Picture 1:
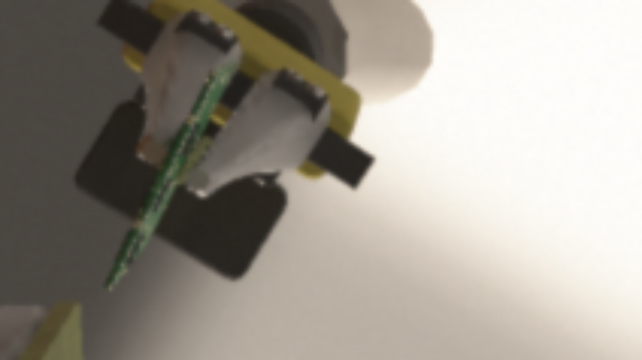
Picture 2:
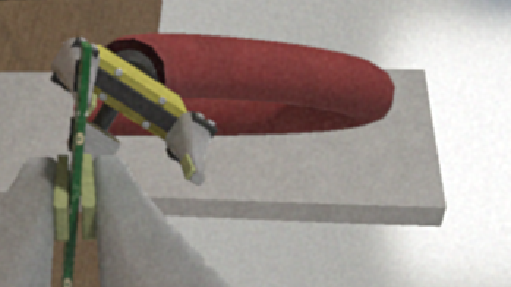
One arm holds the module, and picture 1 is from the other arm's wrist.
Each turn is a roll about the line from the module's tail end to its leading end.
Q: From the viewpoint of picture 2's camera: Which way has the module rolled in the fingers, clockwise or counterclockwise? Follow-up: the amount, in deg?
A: Clockwise, 6.2°
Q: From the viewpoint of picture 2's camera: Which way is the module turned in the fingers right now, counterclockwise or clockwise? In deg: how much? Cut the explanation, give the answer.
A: Clockwise, 6.2°
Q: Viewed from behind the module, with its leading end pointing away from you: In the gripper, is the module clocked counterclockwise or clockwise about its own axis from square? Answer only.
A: Clockwise
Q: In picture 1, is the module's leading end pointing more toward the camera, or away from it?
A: Toward
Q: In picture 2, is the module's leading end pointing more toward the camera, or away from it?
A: Away
